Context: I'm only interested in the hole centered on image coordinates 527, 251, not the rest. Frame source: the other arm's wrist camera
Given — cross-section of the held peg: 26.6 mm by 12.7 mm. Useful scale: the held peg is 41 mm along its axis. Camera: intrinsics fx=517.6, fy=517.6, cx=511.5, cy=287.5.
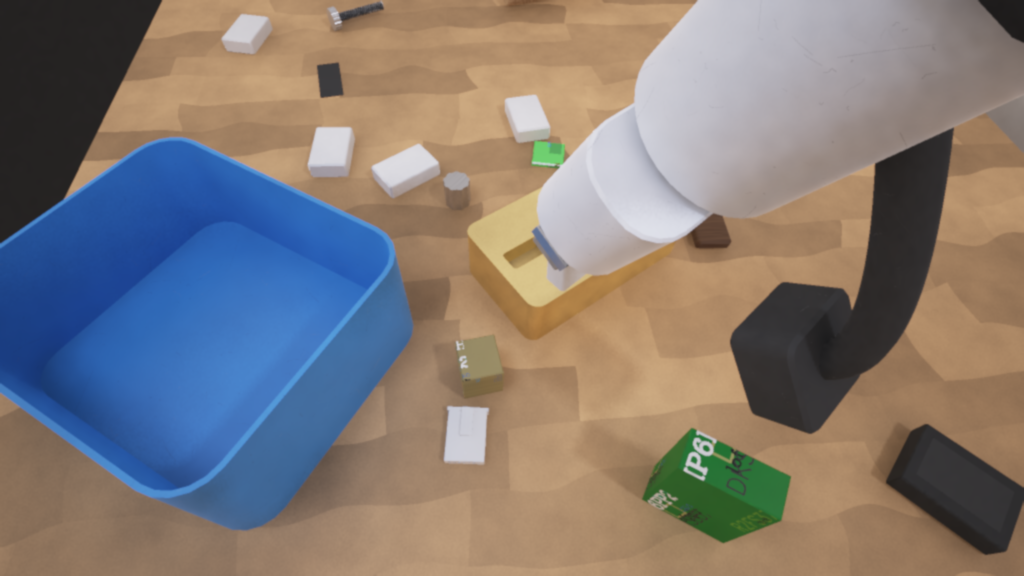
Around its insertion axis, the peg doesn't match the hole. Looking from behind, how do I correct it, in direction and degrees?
Clockwise by 5°

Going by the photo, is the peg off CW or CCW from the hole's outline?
It's off 5° CCW.

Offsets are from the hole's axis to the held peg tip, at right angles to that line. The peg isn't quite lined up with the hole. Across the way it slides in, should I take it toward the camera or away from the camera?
away

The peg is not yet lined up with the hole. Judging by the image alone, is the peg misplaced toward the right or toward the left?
Toward the right

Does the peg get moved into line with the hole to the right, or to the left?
left
